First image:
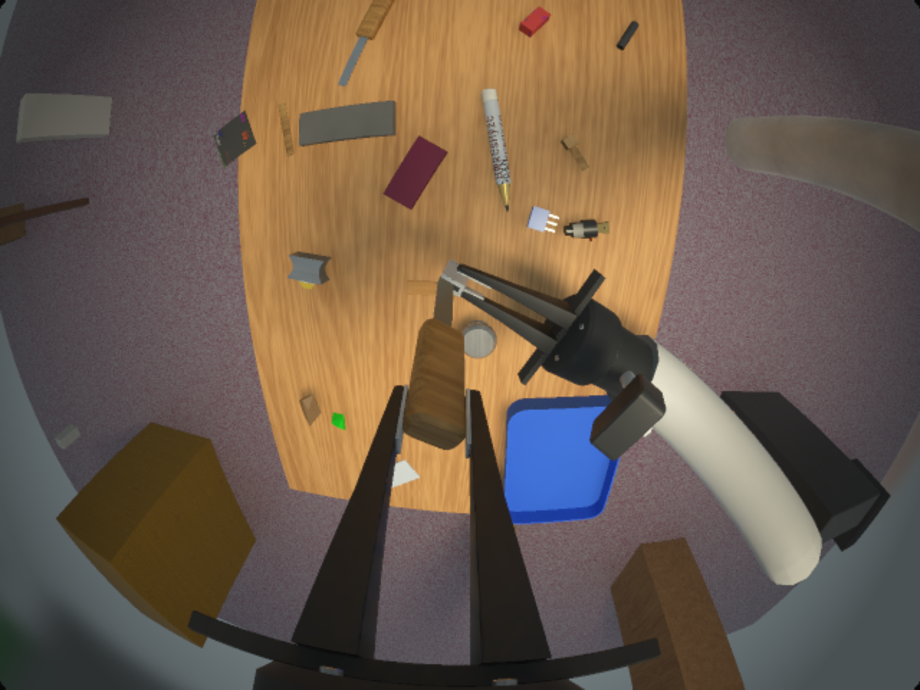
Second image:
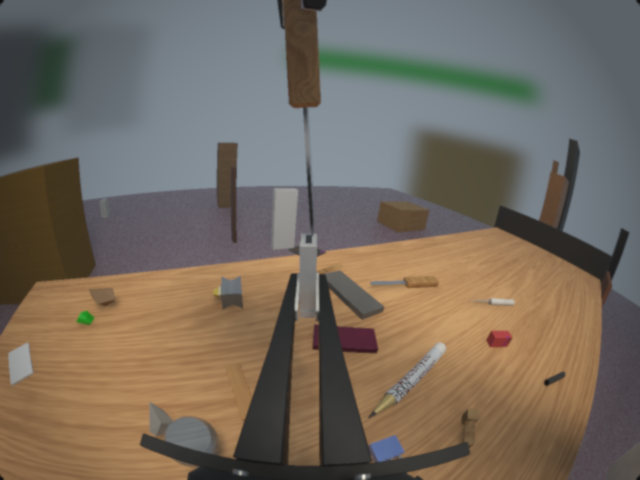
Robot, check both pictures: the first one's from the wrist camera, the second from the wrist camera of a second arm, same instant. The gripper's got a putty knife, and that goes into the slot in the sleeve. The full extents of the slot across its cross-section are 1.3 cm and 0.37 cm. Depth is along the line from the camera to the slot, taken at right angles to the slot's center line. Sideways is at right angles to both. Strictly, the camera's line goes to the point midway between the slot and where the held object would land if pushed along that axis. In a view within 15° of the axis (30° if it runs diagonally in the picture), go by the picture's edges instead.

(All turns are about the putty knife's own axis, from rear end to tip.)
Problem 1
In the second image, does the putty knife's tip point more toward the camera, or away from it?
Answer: Away
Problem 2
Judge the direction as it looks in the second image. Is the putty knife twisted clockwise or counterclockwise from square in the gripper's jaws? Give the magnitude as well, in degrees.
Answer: Clockwise, 27 degrees
